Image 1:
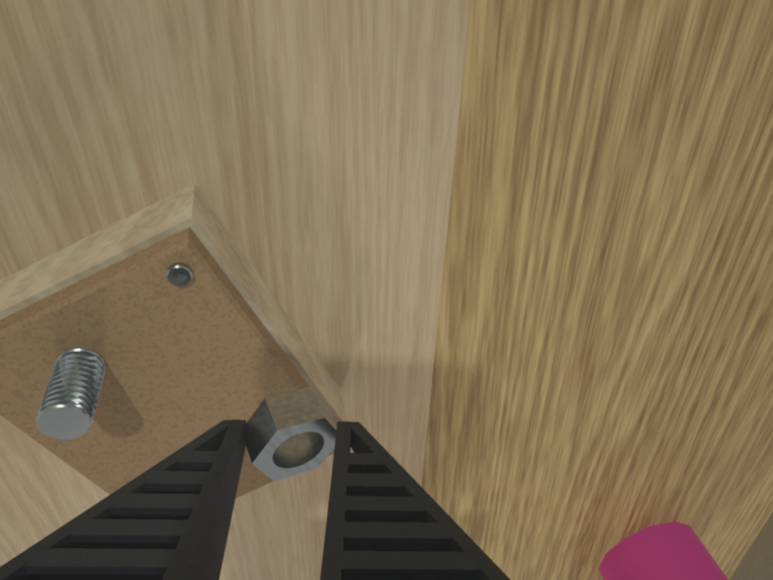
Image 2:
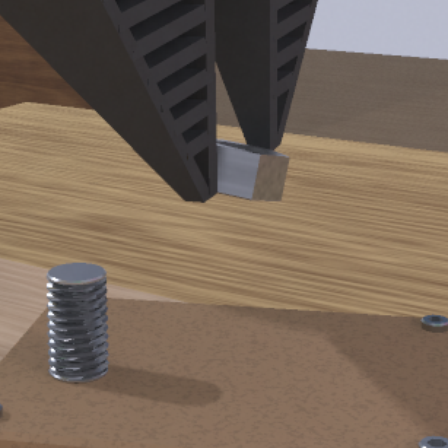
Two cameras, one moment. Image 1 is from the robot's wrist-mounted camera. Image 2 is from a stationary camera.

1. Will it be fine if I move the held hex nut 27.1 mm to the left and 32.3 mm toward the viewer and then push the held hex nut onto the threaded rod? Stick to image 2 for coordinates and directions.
Not yet. Tilt the held hex nut's back end 12° to the left and 7° toward the viewer, pivoting on its leading end. Then make that move, and guide it straight on.
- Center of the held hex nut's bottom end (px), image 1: (285, 417)
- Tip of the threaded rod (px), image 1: (63, 423)
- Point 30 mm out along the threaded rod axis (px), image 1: (19, 572)
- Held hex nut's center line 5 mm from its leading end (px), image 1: (293, 436)
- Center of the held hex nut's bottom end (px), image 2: (232, 191)
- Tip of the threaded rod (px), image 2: (76, 271)
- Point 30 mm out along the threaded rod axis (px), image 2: (72, 88)
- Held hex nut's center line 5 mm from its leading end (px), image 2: (237, 165)
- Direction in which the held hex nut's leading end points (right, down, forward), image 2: [-0.19, 0.98, 0.04]
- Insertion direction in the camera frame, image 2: [0.01, 0.99, 0.17]
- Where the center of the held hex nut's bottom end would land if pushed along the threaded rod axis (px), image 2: (232, 213)
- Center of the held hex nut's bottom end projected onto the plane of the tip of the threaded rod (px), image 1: (283, 402)
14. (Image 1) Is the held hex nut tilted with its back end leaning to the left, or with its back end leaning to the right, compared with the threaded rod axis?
Right
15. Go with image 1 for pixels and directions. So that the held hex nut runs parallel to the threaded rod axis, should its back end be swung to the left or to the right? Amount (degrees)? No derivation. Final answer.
Left, 14°
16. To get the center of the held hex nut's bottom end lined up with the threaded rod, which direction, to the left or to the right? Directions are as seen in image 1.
Left
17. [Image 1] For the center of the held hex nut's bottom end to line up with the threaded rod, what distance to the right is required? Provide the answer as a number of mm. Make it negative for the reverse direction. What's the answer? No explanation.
-41.5
